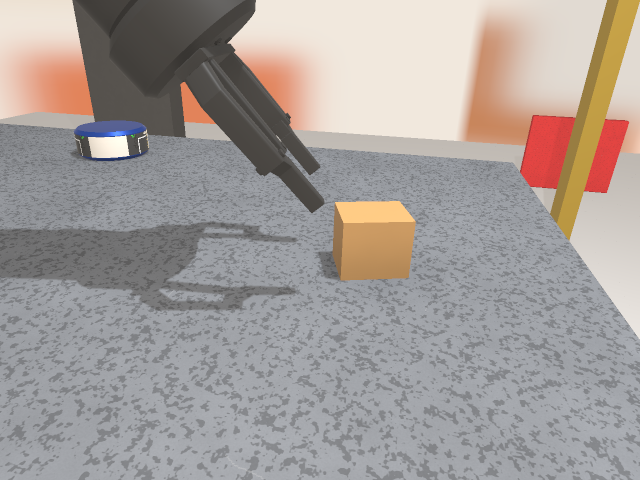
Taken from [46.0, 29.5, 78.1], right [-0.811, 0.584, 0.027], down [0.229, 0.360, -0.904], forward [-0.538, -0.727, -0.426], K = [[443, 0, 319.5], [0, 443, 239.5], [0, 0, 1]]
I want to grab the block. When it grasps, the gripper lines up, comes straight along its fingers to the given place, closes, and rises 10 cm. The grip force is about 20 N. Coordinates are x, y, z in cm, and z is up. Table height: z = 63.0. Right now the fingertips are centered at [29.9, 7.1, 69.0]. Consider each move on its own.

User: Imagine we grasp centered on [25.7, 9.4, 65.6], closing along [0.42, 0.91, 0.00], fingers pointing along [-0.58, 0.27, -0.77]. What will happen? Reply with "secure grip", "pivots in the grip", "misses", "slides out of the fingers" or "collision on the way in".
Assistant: secure grip

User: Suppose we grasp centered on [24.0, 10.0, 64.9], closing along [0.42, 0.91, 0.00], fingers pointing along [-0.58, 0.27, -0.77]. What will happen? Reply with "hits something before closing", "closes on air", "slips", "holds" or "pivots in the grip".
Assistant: holds

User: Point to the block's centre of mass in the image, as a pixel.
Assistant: [371, 239]
